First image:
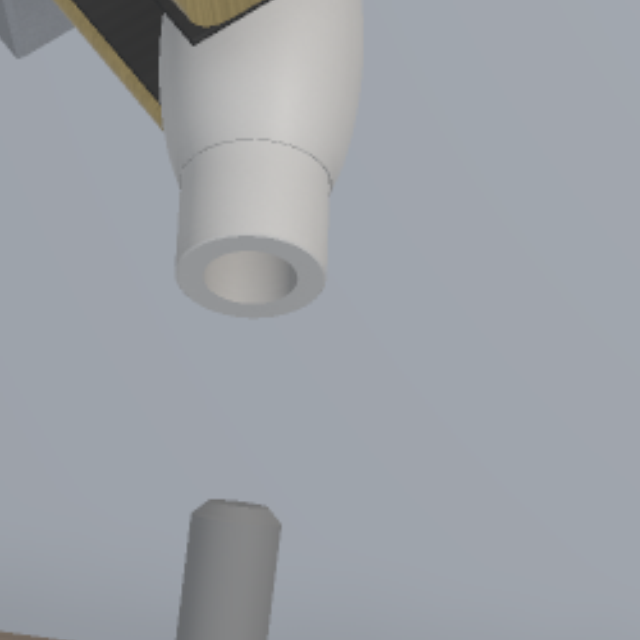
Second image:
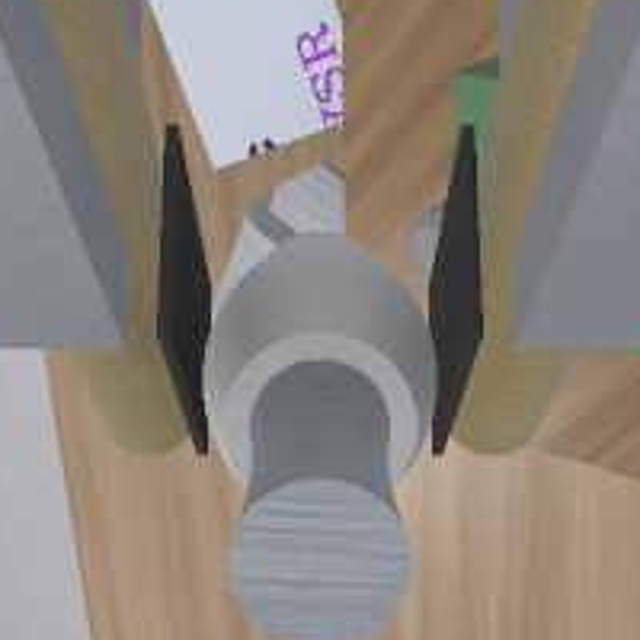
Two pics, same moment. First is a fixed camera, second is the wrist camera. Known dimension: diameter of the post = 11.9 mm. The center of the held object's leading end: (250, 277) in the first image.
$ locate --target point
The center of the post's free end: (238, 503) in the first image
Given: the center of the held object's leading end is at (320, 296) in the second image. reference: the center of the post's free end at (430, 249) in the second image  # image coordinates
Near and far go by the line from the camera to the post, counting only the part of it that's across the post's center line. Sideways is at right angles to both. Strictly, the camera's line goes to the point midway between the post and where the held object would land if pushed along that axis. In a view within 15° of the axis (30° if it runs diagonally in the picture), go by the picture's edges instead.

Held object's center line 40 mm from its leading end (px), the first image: (262, 33)
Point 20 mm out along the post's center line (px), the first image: (256, 352)
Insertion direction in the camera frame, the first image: [-0.11, 0.99, 0.09]
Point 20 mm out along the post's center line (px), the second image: (363, 289)
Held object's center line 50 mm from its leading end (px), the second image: (320, 398)
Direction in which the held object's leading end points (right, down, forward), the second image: [0.00, -0.31, 0.95]
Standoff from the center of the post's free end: 30 mm
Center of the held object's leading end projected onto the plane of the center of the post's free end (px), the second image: (423, 237)
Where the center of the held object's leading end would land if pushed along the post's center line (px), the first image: (222, 502)
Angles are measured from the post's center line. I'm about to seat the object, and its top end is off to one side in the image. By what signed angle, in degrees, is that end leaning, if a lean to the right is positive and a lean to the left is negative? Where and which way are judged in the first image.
-4°
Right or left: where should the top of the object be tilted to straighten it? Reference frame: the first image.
right
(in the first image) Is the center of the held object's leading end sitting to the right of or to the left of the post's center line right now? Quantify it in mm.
Left, 2 mm
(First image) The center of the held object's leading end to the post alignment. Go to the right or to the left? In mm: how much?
Right, 2 mm
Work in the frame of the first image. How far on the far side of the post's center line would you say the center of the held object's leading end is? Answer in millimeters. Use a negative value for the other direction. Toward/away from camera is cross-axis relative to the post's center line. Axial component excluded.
-1
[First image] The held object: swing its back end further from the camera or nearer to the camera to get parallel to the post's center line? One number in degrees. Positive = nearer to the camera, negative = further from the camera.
+36
